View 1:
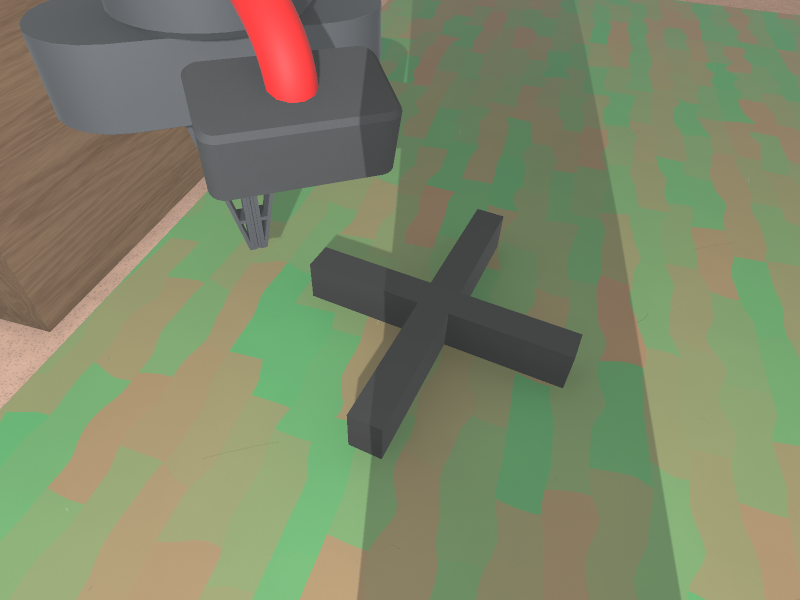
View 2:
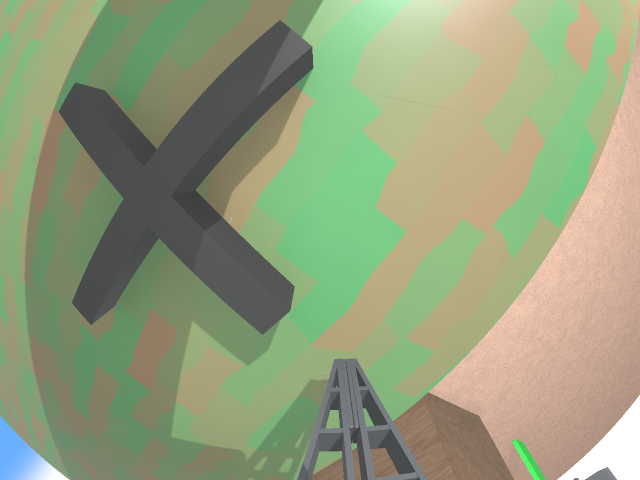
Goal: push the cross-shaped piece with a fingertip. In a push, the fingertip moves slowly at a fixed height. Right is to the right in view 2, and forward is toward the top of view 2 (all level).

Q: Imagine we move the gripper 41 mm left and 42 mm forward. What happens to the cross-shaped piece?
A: It slides along with almost no turn.
